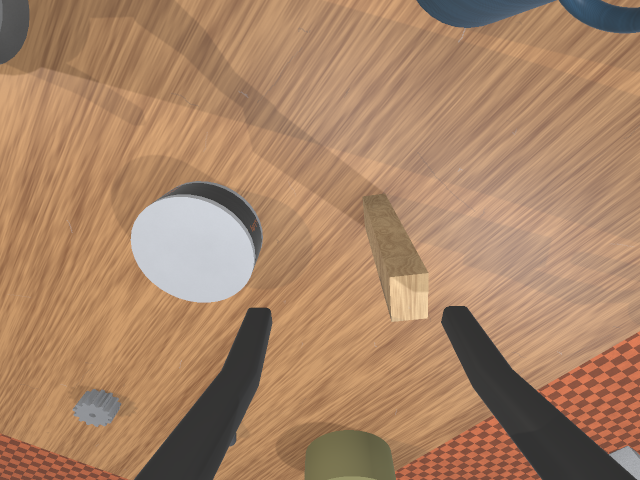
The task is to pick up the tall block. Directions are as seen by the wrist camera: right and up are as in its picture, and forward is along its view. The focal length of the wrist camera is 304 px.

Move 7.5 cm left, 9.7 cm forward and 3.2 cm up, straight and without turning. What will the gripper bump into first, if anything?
The tall block

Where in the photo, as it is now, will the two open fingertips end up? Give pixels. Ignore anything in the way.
(191, 240) and (286, 239)
